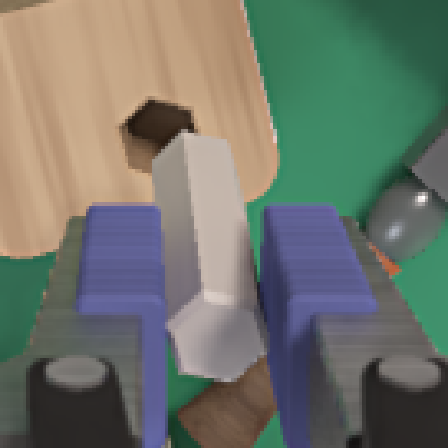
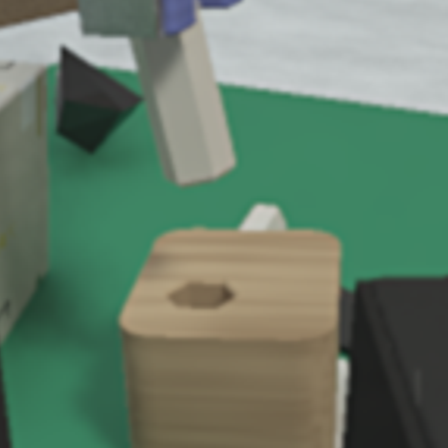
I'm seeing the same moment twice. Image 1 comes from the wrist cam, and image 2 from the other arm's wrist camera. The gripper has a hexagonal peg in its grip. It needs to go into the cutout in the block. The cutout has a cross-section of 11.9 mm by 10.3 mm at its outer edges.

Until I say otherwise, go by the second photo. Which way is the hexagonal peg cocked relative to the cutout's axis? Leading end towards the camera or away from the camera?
towards

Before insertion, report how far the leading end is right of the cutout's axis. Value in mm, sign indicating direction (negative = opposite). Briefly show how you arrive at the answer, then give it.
Leading end at (201, 175), cutout at (201, 293)
Gap along the axis ≈ 22.2 mm
Pushed straight in, it lands at (207, 305)
Its miss has a component of 5.6 px right
Scale that way ≈ 6.01 px/mm
Offset = 5.6 / 6.01 = 0.9 mm
Answer: 0.9

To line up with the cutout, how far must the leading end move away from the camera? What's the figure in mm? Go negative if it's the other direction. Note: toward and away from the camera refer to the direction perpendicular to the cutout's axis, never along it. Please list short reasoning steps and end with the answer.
The second photo: leading end at (201, 175), cutout at (201, 293)
The first photo: leading end at (194, 167), cutout at (159, 140)
Let g be the gap along the axis, d the offset away from the second photo's camera, and s the offset to the right in the second photo
s ≈ 0.9 mm
In the second photo it looks 18.0 mm out along the axis: 0.9 g + 0.43 d = 18.0
In the first photo it looks 4.2 mm across the axis (right is positive): -0.94 d - 0.35 s = 4.2
Solving: g = 22.3 mm, d = -4.8 mm
Answer: 4.8

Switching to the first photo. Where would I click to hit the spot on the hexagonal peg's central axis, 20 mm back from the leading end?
(206, 253)

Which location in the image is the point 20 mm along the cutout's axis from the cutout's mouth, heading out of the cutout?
(162, 184)

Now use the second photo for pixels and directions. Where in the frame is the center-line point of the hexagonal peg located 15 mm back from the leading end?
(177, 80)

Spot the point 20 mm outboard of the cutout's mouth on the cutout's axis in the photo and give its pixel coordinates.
(195, 179)

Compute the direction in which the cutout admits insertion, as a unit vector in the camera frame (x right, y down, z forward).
[0.05, 0.91, 0.42]

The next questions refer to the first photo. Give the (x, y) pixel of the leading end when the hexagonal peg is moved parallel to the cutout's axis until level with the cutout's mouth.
(188, 121)

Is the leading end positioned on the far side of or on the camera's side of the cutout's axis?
camera's side
